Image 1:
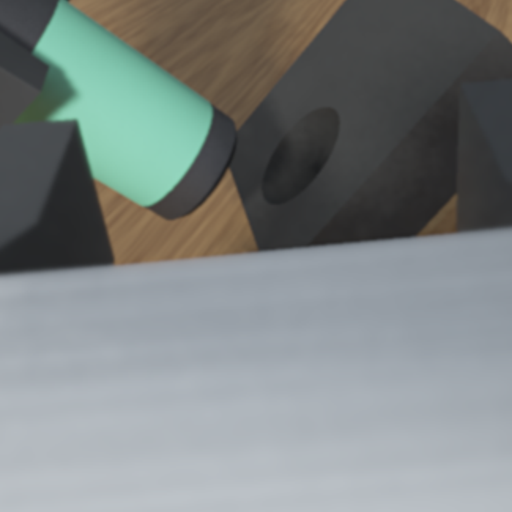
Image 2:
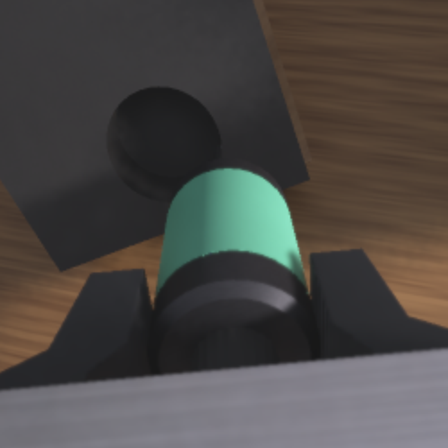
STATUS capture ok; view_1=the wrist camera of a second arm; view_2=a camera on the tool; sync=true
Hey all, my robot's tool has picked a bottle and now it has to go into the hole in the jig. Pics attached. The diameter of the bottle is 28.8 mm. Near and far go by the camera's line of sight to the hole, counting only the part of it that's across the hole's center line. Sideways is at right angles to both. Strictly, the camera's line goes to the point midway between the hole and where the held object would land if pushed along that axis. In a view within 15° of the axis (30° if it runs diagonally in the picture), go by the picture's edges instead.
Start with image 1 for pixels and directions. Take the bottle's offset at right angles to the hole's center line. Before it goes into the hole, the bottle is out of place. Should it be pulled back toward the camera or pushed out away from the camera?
Pushed out
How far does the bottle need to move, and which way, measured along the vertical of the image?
16.9 mm toward the top
